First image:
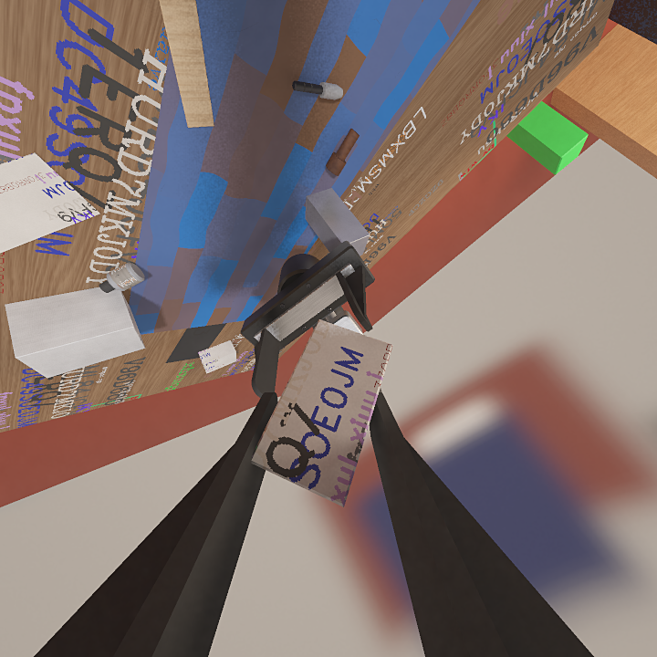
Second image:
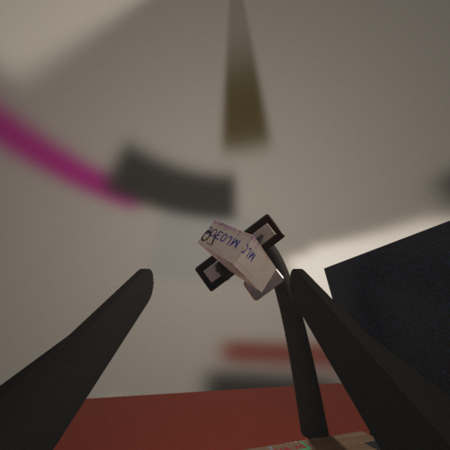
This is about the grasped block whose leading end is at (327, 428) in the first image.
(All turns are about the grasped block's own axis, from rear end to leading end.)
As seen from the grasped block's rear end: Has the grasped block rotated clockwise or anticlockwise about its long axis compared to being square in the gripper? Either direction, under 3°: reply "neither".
Clockwise
